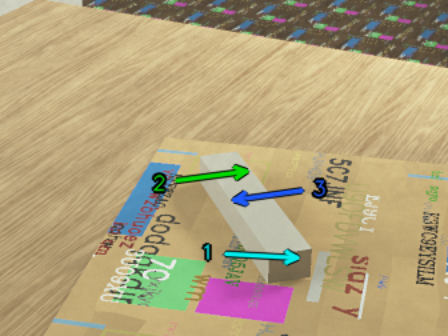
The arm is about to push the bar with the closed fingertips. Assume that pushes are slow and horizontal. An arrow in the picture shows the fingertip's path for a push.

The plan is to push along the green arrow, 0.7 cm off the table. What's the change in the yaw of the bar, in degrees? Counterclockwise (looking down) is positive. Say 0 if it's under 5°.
-22
